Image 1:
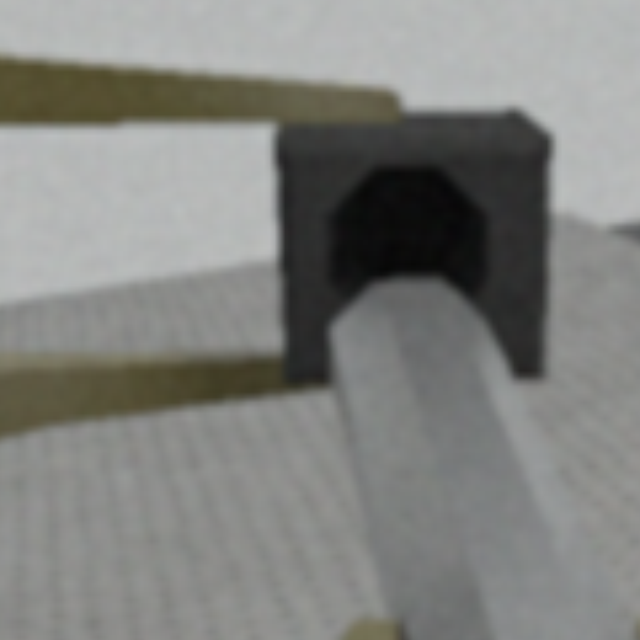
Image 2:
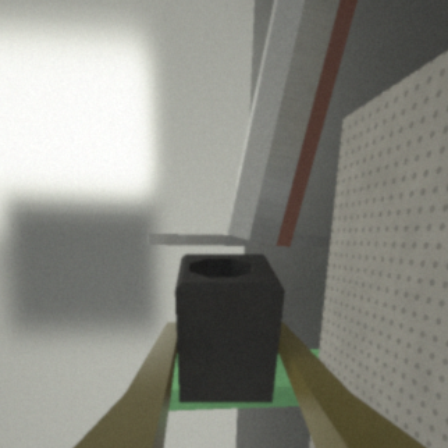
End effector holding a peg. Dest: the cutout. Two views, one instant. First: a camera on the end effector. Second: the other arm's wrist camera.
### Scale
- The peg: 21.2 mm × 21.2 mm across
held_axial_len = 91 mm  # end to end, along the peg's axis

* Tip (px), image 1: (407, 354)
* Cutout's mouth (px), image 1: (407, 250)
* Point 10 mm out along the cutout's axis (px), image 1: (410, 264)
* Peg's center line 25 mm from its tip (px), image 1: (438, 440)
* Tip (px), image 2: (257, 239)
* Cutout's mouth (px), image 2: (220, 267)
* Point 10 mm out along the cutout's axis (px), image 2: (221, 238)
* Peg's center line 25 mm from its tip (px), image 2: (276, 159)
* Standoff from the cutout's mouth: 9.9 mm
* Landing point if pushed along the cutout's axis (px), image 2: (255, 267)
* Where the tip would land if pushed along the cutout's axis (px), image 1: (405, 337)
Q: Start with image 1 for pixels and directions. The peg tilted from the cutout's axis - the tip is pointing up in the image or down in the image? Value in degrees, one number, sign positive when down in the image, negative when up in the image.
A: -11
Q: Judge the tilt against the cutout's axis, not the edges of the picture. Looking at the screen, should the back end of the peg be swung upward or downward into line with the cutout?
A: upward
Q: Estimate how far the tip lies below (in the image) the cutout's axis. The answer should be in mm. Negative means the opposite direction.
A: 12.2
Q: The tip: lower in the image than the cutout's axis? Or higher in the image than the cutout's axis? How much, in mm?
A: 12.2 mm lower
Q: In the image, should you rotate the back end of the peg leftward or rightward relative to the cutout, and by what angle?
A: Leftward, 7°
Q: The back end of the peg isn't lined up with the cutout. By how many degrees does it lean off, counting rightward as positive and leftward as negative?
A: +7°
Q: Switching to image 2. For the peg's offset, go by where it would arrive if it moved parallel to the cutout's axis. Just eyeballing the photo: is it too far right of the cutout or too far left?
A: It's too far right.
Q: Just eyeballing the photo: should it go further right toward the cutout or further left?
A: It should go further left.
